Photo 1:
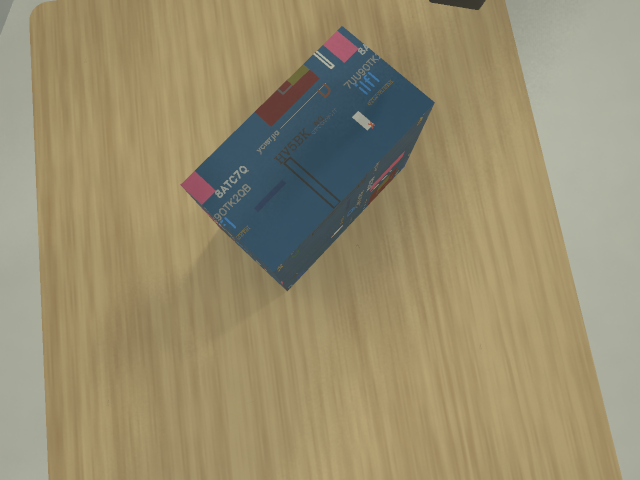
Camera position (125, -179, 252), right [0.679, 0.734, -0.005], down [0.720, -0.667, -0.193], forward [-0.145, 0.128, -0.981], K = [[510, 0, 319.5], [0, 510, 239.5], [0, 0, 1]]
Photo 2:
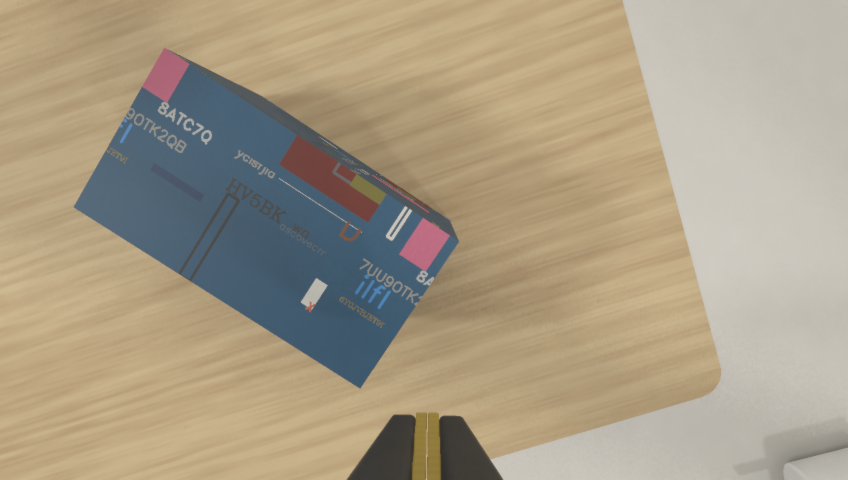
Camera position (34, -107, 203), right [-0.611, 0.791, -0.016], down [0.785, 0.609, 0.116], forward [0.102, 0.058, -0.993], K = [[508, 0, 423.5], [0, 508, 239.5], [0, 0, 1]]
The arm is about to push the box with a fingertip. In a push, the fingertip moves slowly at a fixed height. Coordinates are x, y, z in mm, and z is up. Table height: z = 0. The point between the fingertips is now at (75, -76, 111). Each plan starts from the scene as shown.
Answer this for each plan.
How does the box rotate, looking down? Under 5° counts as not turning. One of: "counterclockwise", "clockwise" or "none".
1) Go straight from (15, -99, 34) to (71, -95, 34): clockwise
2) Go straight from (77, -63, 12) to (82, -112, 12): clockwise
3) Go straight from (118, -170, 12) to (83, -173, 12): clockwise
